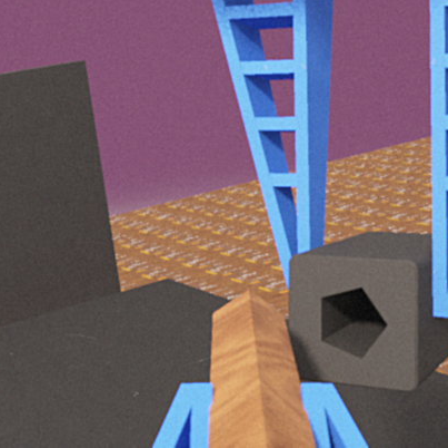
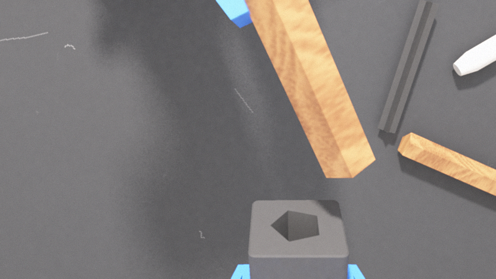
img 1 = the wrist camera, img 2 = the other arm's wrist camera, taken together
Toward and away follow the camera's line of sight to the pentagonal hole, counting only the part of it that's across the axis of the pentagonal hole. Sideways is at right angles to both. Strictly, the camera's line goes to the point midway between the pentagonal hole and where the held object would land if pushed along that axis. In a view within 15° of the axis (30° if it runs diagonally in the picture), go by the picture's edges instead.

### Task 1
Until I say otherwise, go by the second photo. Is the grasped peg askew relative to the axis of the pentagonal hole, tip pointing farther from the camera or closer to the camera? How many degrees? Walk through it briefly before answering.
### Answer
If it were straight, the grasped peg would be seen about 60° from end-on
It's seen about 63° from end-on
Its back end leans 63 - 60 = 3° farther from the camera, so its tip points closer to the camera
So: closer, 3 deg

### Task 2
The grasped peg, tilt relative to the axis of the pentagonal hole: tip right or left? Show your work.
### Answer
Tip at (350, 165)
30 mm back along its center line: (295, 43)
If it were straight, that would be at (358, 31)
The difference has a component of 62.8 px left
At about 5.16 px/mm, that's 62.8 / 5.16 = 12.2 mm
Its back end leans asin(12.2 / 30) = 24° that way, so its tip points right
So: right

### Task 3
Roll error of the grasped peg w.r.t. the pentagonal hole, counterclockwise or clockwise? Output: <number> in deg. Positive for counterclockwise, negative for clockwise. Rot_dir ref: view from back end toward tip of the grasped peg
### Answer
16
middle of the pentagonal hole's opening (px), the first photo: (350, 321)
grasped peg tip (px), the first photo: (248, 325)
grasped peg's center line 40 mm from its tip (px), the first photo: (256, 411)
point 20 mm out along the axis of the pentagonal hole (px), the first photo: (312, 343)
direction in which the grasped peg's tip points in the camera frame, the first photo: [0.06, -0.08, 0.99]
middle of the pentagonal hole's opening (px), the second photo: (296, 225)
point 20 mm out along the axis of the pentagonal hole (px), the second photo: (296, 153)
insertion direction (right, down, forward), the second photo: [0.05, 0.89, 0.46]
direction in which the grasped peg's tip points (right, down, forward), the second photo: [0.44, 0.84, 0.33]
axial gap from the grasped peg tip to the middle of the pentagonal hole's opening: 17.4 mm
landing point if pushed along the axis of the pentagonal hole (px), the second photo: (346, 228)
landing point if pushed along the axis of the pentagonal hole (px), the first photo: (285, 308)

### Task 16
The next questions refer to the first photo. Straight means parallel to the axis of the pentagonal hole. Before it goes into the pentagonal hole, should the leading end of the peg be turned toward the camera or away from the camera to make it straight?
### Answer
toward

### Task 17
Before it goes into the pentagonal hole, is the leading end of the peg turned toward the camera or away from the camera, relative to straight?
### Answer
away

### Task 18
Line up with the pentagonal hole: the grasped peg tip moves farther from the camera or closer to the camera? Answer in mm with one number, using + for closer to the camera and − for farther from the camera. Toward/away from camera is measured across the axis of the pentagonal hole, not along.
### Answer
9.5
